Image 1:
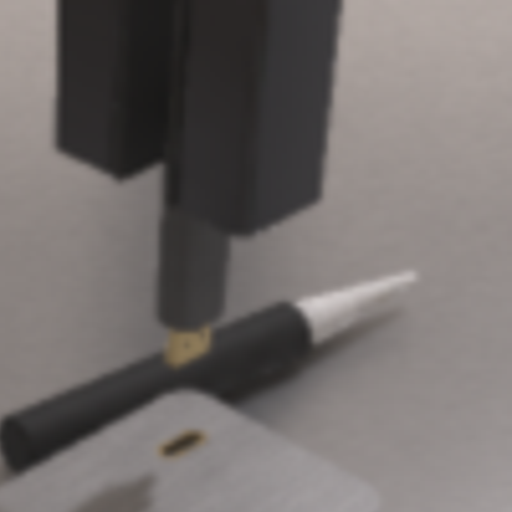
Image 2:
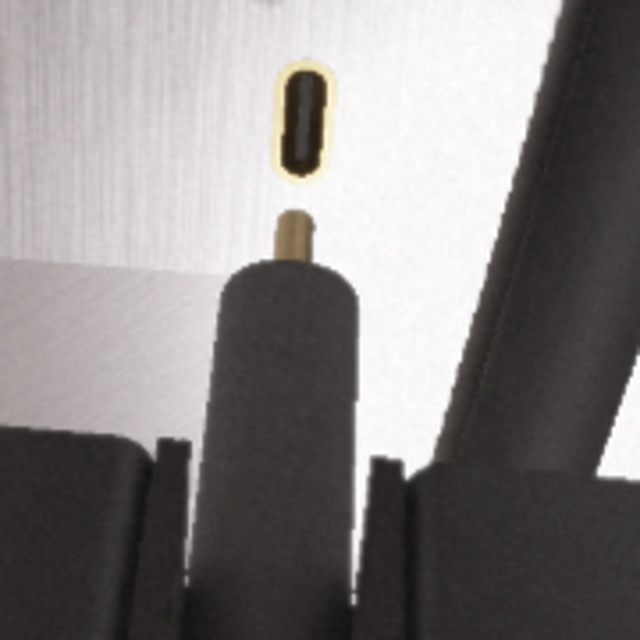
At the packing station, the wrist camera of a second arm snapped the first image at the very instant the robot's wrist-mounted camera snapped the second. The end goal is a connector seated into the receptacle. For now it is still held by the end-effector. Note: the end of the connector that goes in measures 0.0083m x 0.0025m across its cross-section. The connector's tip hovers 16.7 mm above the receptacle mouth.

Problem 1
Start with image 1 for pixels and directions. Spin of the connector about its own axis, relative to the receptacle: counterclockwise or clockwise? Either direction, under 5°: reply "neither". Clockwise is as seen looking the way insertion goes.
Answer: neither
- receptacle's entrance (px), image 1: (182, 444)
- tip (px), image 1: (187, 355)
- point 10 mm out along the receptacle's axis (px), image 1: (185, 391)
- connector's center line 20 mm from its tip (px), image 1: (194, 240)
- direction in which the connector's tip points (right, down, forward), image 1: [0.00, 0.77, 0.64]
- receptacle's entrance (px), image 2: (303, 123)
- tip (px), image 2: (292, 261)
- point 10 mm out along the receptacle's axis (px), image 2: (297, 203)
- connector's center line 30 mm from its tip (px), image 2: (268, 596)
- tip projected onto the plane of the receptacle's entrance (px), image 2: (303, 121)
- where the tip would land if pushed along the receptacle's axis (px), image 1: (181, 444)
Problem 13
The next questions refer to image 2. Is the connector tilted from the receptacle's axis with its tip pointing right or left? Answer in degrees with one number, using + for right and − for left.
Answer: 0
